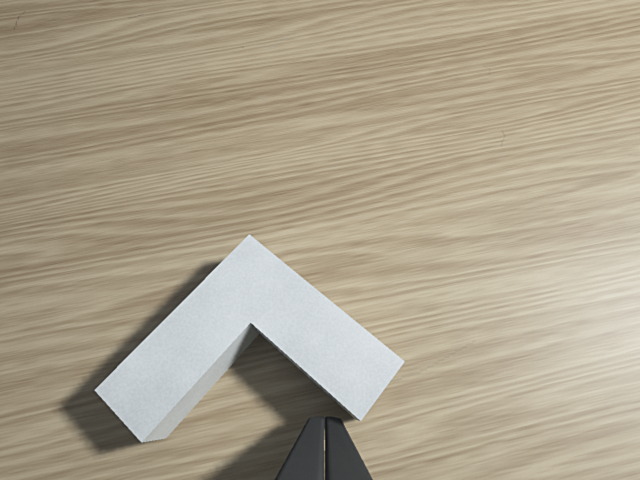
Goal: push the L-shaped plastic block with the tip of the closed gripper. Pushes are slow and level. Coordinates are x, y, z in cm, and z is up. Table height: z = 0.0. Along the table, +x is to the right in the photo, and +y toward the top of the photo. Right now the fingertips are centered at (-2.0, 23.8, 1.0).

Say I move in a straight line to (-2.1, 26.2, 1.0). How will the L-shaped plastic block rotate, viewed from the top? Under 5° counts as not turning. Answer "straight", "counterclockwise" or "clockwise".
counterclockwise
